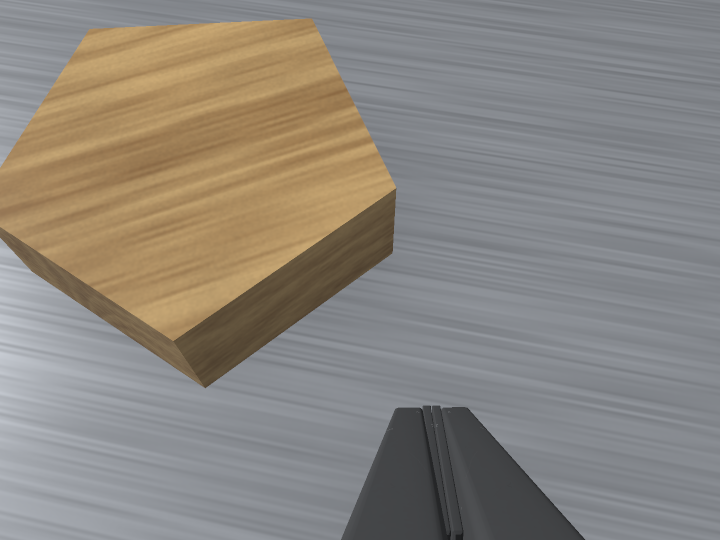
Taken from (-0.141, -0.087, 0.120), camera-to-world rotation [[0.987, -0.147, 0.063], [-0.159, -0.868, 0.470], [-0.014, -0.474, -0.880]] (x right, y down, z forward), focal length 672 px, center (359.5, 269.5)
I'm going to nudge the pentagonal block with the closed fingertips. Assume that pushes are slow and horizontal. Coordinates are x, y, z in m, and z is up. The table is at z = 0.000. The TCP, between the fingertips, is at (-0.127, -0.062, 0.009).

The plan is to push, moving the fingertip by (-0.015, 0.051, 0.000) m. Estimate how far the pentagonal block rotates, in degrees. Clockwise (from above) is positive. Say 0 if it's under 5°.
-17

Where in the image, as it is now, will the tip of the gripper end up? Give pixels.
(303, 203)
